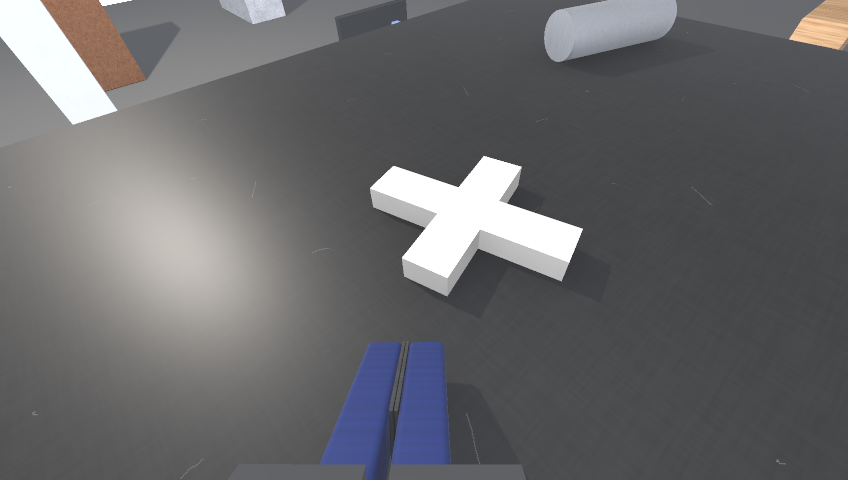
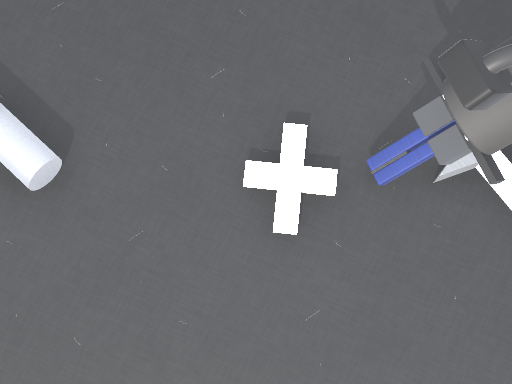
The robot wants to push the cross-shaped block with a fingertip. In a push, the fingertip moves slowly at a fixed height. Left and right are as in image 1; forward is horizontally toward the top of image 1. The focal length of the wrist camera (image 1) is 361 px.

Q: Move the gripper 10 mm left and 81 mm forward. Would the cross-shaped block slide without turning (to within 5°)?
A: No.

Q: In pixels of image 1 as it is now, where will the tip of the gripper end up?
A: [392, 193]

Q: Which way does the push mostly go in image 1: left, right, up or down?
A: up

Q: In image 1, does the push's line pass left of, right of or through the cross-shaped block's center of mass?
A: Left of it
